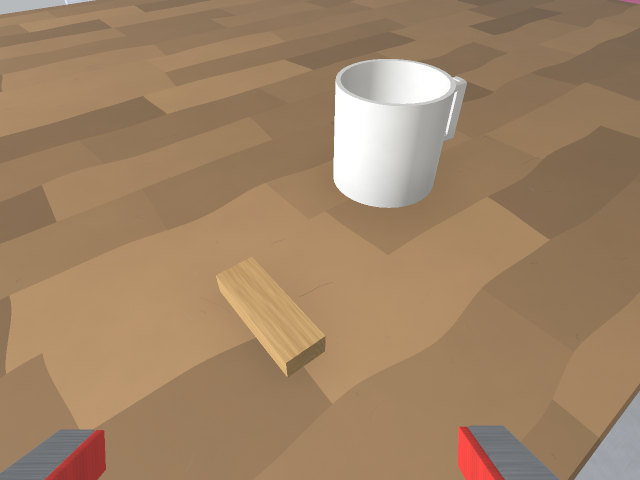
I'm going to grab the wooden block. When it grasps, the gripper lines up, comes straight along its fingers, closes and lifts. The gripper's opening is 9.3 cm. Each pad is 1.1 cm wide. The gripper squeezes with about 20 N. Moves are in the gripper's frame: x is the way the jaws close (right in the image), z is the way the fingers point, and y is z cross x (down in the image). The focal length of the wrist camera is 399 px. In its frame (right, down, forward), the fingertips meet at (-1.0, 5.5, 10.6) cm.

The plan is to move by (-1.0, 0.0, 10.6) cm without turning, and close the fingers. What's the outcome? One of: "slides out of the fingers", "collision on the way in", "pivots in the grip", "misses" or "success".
slides out of the fingers

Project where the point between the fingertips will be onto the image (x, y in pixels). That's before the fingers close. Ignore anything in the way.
(281, 331)
